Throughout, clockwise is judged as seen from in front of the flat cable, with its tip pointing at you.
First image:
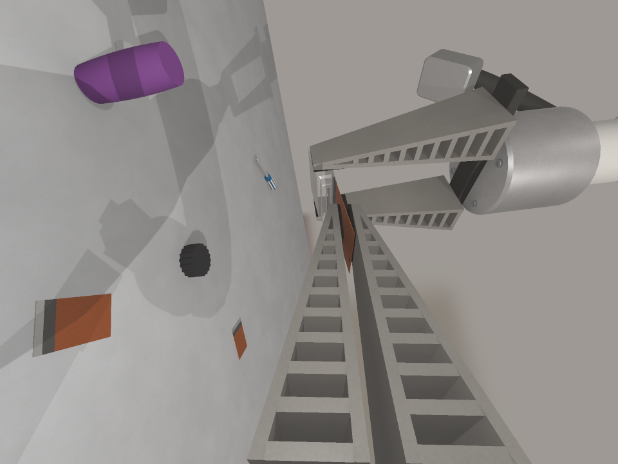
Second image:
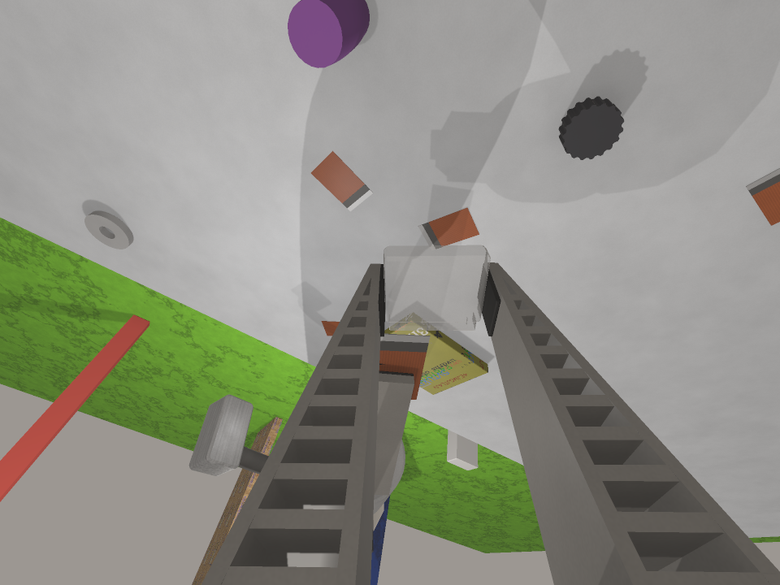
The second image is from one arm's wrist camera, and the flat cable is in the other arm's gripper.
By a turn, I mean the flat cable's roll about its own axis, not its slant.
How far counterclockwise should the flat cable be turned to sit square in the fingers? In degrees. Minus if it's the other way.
1
